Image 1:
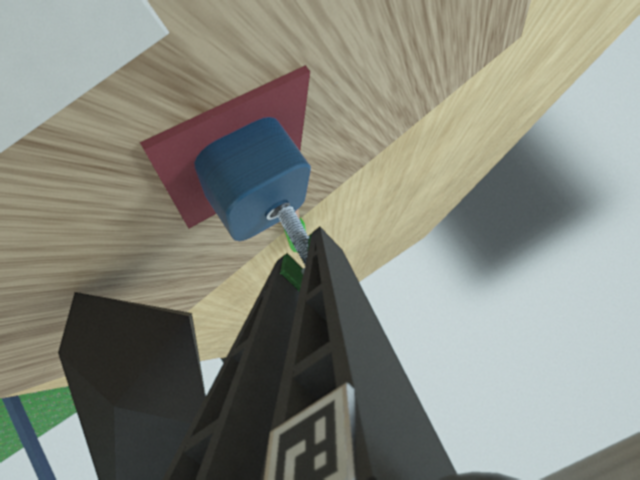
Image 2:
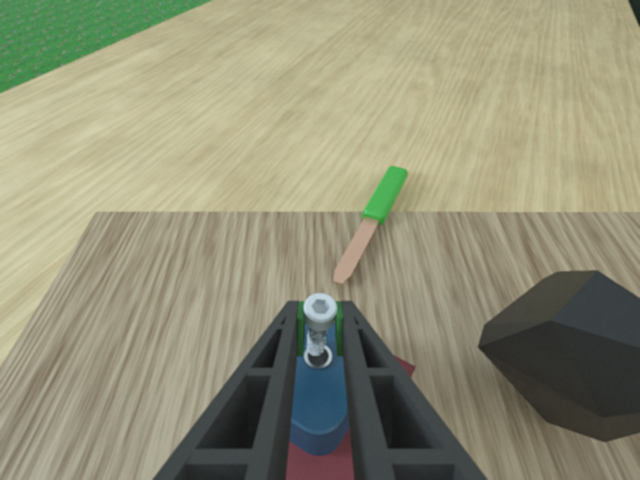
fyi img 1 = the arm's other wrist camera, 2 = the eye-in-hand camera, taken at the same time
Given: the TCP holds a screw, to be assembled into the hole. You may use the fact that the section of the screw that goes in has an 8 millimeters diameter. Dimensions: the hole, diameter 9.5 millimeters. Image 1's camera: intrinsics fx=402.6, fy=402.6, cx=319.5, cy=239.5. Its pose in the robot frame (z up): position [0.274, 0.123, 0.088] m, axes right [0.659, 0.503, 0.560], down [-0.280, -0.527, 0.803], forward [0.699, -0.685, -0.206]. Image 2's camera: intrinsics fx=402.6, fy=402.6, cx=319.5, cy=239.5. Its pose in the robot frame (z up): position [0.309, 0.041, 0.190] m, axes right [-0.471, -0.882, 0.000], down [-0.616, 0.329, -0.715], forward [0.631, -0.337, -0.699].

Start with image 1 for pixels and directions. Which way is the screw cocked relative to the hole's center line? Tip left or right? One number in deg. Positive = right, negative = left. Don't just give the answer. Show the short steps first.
Tip at (284, 211)
20 mm back along its center line: (305, 248)
If it were straight, that would be at (309, 247)
The difference has a component of 4.3 px left
At about 2.29 px/mm, that's 4.3 / 2.29 = 1.9 mm
Its rear end leans asin(1.9 / 20) = 5° that way, so its tip points right
Answer: +5
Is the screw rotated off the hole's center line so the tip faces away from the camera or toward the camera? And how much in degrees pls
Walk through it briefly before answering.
If it were straight, the screw would be seen about 72° from end-on
It's seen about 67° from end-on
Its rear end leans 72 - 67 = 5° toward the camera, so its tip points away from the camera
Answer: away, 5°
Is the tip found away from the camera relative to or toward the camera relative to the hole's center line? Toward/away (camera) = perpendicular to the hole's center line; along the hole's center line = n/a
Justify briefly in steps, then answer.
Image 1: tip at (284, 211), hole at (278, 211)
Image 2: tip at (315, 347), hole at (318, 355)
Let g be the gap along the axis, d the offset away from image 1's camera, and s the offset to the right in image 1
s ≈ 2.3 mm
In image 1 it looks 1.6 mm out along the axis: 0.95 g + 0.32 d = 1.6
In image 2 it looks 3.5 mm out along the axis: 0.49 g + 0.82 d + 0.28 s = 3.5
Solving: g = 0.6 mm, d = 3.1 mm
Answer: away
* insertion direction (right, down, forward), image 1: [-0.56, -0.80, 0.21]
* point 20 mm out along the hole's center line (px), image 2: (317, 330)
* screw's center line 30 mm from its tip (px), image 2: (319, 314)
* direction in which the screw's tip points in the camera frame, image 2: [-0.06, 0.63, 0.77]
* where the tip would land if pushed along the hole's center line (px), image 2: (315, 348)
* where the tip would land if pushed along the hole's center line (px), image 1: (284, 210)
